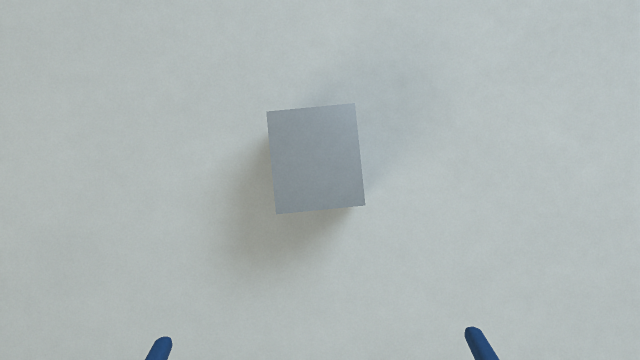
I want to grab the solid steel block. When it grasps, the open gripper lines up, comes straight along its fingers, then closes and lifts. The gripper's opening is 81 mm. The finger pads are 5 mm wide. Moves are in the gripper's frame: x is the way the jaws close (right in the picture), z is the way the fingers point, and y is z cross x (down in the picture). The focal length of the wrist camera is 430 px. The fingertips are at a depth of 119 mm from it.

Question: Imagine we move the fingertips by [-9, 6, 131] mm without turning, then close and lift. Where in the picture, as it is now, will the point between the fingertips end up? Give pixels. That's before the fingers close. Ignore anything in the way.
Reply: [298, 177]

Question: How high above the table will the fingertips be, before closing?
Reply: 27 mm

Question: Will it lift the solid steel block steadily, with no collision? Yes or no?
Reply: Yes

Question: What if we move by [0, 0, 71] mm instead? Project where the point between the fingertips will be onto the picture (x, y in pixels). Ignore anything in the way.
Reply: [315, 217]

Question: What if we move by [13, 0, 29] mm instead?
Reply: [355, 273]
